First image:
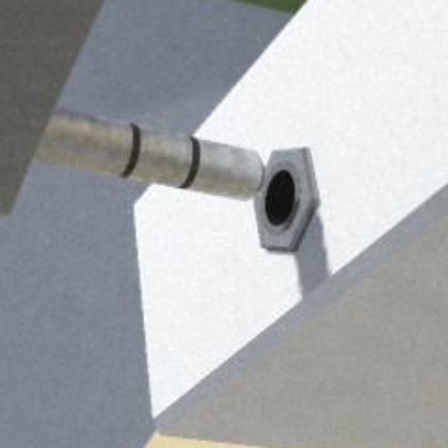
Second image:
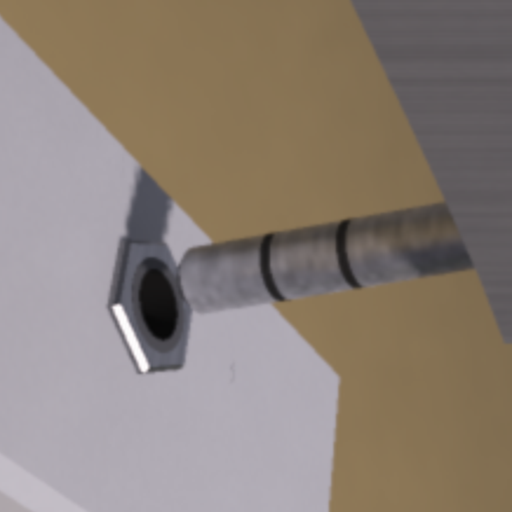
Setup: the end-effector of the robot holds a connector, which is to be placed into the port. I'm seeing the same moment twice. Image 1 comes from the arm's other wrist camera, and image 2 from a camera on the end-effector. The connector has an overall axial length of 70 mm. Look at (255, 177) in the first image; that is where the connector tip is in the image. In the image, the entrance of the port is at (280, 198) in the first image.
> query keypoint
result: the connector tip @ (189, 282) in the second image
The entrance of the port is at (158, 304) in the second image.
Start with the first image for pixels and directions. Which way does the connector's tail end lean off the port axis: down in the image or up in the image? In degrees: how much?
1° up
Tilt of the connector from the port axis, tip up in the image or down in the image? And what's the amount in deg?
1° down
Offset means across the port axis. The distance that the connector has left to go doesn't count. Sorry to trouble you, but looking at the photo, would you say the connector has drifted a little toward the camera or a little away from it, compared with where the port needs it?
toward
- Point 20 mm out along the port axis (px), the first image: (130, 170)
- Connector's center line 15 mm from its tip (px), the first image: (141, 153)
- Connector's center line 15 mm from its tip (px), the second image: (335, 256)
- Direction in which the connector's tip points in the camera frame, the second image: [-0.95, 0.17, 0.27]
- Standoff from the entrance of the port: 5.0 mm
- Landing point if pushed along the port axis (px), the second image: (141, 291)
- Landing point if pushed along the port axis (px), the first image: (292, 184)
